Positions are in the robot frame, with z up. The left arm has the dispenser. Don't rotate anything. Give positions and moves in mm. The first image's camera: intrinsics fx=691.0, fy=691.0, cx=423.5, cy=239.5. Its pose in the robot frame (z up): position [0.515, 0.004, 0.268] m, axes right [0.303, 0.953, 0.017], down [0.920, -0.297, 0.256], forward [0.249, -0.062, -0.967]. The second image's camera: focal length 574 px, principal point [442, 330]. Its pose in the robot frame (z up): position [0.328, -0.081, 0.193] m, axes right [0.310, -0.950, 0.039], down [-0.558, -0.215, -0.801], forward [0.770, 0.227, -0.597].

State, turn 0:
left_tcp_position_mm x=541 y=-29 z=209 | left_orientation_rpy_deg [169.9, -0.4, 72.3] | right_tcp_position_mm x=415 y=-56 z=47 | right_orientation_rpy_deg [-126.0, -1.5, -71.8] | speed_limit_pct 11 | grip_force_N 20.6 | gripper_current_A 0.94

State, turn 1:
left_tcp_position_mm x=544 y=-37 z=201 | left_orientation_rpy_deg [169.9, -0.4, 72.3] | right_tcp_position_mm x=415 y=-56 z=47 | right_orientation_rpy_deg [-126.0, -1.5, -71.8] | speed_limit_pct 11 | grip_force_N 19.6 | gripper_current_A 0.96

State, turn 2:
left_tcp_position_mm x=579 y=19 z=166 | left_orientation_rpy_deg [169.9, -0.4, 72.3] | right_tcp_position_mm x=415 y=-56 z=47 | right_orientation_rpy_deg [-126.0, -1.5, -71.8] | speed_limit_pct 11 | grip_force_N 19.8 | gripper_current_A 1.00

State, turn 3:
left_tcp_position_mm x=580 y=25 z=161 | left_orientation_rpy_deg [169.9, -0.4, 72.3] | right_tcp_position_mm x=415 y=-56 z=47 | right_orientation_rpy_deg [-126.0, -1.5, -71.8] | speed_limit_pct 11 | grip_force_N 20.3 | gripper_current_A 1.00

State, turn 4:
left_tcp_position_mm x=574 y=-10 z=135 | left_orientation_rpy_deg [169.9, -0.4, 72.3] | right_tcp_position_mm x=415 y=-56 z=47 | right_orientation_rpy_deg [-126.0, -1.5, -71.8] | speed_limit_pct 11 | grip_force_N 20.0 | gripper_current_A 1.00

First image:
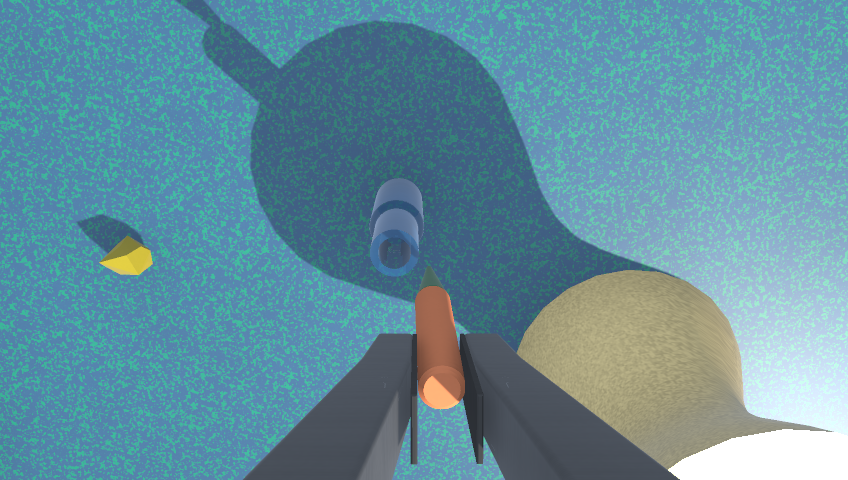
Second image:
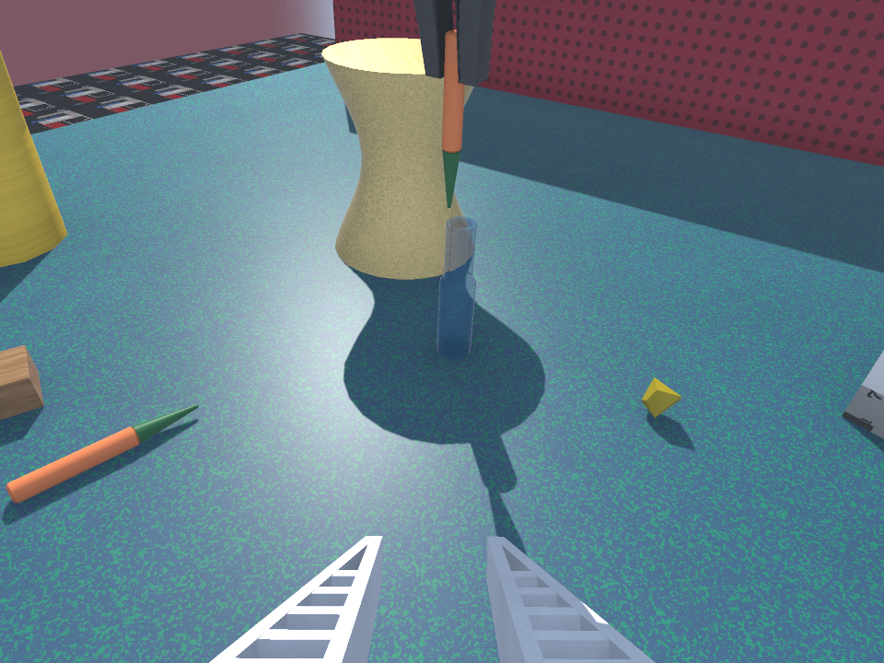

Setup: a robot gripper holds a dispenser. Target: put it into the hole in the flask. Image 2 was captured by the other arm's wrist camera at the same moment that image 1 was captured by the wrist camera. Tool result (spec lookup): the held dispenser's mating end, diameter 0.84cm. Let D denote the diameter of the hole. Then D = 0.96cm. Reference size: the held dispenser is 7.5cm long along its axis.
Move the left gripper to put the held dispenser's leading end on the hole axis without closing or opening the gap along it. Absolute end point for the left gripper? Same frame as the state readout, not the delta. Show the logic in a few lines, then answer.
Now at x=574 y=-10 z=135
Move by x=-7 y=-8 z=0
x: 574 - 7 = 567
y: -10 - 8 = -18
z: 135 + 0 = 135
Answer: x=567 y=-18 z=135
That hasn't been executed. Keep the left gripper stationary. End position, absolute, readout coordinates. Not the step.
x=574 y=-10 z=135
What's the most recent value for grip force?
20.0 N
